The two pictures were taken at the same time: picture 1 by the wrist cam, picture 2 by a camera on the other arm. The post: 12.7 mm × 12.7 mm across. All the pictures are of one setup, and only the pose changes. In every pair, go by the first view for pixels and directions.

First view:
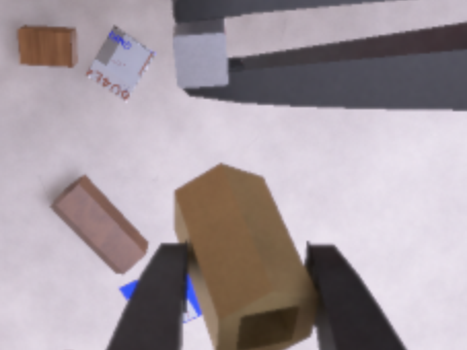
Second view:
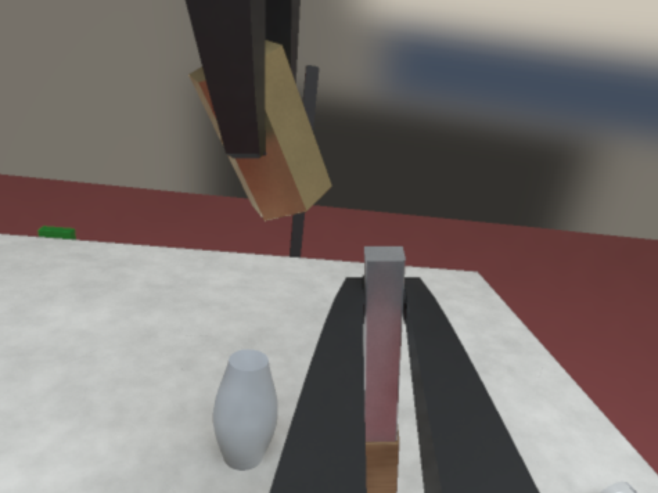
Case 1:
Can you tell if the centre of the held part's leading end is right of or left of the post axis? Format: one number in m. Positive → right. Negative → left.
0.004
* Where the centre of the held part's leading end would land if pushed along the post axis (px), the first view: (217, 167)
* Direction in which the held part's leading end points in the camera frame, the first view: [-0.27, -0.76, 0.59]

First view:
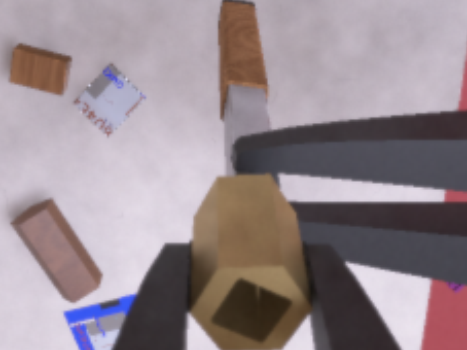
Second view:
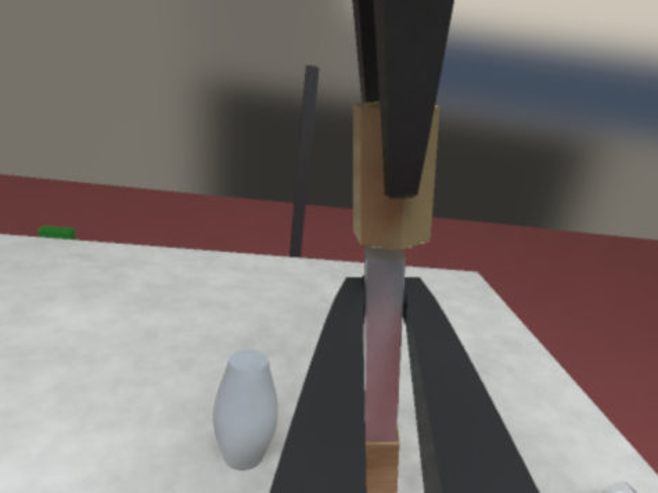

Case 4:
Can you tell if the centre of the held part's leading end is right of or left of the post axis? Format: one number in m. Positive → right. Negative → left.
-0.003
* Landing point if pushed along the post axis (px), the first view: (243, 206)
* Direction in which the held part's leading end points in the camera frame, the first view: [-0.01, -0.60, 0.80]
